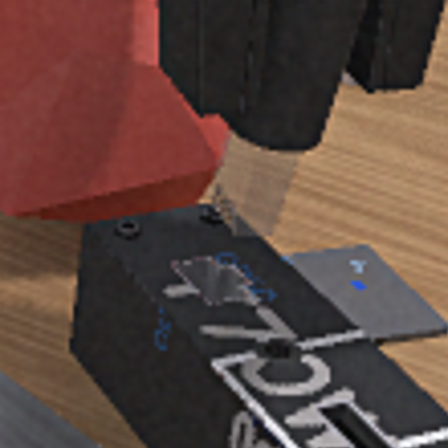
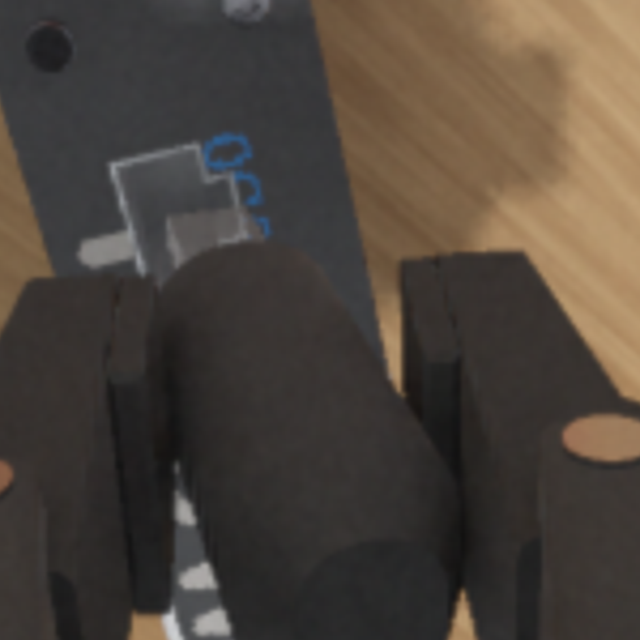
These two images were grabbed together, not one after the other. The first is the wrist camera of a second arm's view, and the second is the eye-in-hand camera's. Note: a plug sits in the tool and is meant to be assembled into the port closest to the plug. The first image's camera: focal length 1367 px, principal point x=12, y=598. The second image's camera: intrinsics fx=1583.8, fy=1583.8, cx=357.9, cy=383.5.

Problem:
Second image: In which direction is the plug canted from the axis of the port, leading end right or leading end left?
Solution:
Left

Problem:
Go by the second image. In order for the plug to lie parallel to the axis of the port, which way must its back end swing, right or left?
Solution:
Left

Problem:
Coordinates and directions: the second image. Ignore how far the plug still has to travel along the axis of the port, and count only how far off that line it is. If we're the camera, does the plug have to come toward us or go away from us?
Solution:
toward us

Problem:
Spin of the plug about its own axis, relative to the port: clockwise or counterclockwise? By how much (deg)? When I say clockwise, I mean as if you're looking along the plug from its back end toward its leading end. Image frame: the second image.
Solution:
Clockwise, 9.2 deg

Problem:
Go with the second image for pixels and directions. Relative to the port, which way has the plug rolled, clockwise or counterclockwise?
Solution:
Clockwise

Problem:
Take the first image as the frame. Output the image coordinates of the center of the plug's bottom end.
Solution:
x=239, y=218

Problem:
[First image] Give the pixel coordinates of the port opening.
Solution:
x=209, y=280

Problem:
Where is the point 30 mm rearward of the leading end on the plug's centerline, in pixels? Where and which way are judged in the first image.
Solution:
x=297, y=26

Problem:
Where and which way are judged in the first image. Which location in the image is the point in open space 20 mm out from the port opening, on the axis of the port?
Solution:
x=231, y=165

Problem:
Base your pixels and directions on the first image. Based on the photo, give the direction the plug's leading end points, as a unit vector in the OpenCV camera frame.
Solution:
[-0.17, 0.73, 0.67]

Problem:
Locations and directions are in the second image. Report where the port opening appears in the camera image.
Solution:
x=172, y=221

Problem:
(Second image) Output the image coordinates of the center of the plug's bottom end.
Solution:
x=211, y=275

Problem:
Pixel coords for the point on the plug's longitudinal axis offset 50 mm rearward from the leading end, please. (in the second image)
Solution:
x=363, y=606

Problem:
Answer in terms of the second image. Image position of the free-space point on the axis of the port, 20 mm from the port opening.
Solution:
x=185, y=310

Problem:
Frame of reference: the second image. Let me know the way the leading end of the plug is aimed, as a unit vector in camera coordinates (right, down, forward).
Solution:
[-0.25, -0.43, 0.87]

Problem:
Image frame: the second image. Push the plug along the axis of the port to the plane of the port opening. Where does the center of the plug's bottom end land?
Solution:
x=202, y=227

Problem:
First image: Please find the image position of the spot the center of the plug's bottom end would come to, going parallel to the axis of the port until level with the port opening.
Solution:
x=226, y=282
